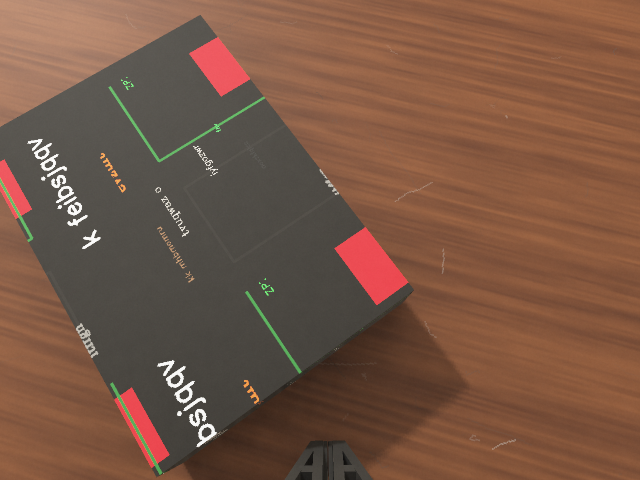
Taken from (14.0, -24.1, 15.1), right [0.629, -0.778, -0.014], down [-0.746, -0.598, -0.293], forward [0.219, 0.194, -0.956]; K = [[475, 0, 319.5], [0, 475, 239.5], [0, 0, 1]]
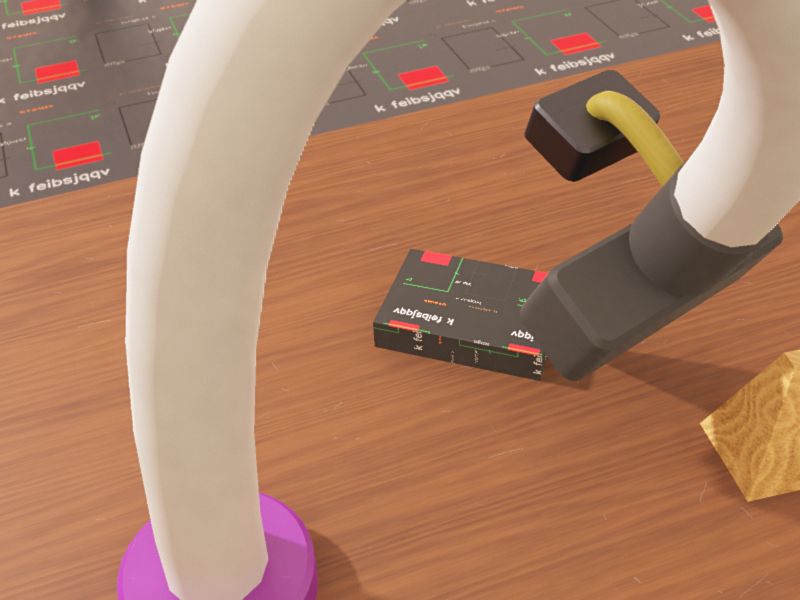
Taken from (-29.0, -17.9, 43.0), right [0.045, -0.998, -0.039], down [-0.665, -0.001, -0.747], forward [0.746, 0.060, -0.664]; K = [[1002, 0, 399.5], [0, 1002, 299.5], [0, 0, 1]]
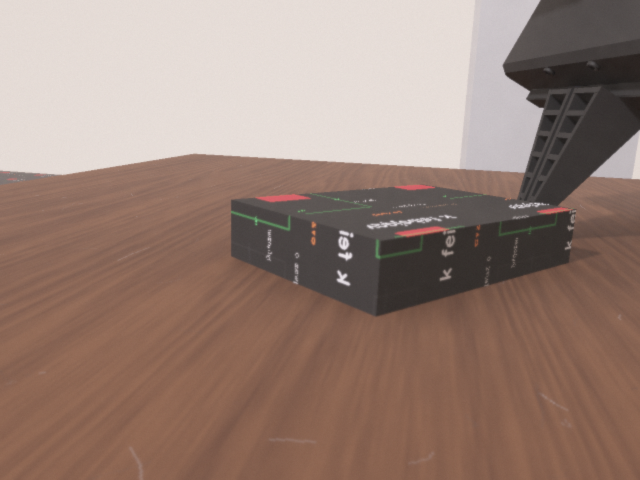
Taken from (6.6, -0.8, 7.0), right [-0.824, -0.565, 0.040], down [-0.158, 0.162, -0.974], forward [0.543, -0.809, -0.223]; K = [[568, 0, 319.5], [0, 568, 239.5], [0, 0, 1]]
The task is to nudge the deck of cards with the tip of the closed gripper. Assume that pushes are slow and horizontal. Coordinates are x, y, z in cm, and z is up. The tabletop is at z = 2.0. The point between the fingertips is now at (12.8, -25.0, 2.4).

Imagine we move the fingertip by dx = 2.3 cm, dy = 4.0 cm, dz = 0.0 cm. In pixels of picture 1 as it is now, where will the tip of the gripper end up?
(266, 276)

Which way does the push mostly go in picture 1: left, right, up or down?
up

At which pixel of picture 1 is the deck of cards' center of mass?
(192, 224)

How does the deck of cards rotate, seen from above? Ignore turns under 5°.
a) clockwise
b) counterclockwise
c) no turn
b
